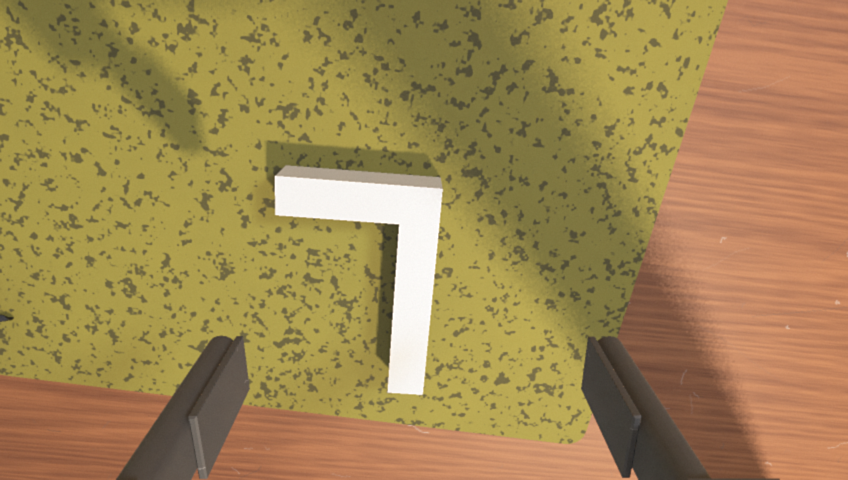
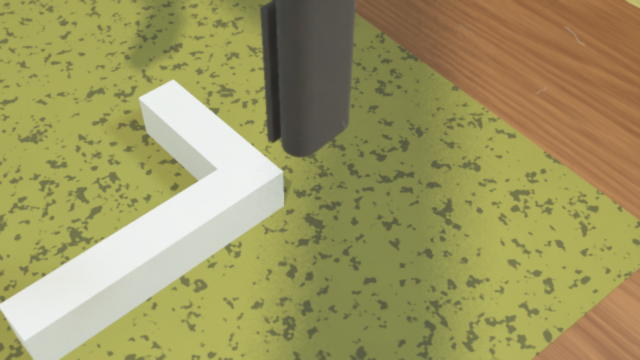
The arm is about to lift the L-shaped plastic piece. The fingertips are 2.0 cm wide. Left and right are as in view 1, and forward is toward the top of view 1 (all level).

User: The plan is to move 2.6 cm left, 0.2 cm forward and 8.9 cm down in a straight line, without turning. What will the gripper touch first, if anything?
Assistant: Nothing
